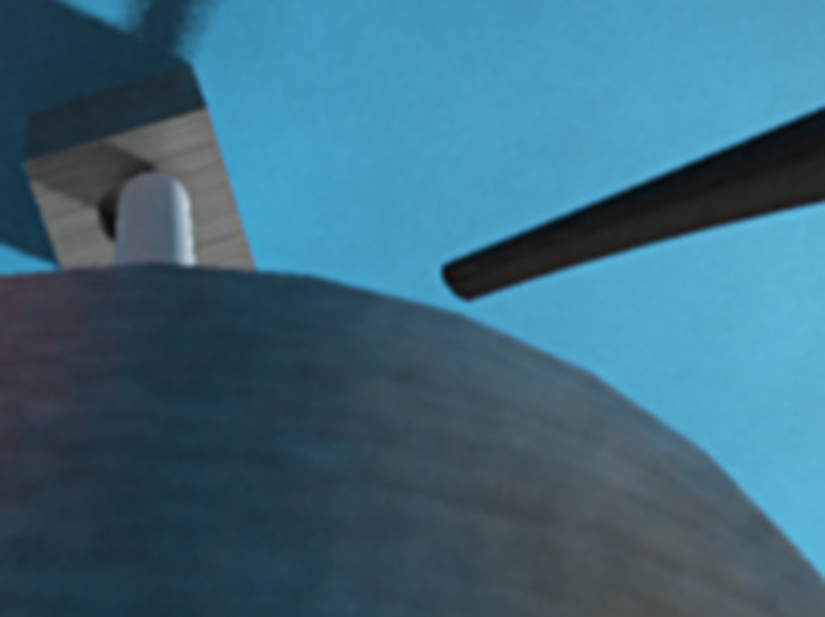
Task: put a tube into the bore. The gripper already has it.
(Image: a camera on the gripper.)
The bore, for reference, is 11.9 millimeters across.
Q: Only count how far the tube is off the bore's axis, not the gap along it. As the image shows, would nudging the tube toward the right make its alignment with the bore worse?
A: Yes

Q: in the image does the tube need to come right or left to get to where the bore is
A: left

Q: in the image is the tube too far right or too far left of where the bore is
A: too far right

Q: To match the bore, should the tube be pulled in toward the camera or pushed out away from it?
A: Pushed out

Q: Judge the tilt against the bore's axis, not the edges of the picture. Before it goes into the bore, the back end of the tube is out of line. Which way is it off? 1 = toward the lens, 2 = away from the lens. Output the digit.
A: 1

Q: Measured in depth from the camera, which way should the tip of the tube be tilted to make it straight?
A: Toward the camera

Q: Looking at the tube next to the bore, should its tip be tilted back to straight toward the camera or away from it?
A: Its tip should be tilted back toward the camera.

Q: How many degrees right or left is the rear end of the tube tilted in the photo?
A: 2.7° left.

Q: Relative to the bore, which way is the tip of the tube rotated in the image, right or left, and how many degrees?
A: Right, 2.7 degrees

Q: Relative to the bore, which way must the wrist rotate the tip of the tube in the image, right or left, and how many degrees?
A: Left, 2.7 degrees
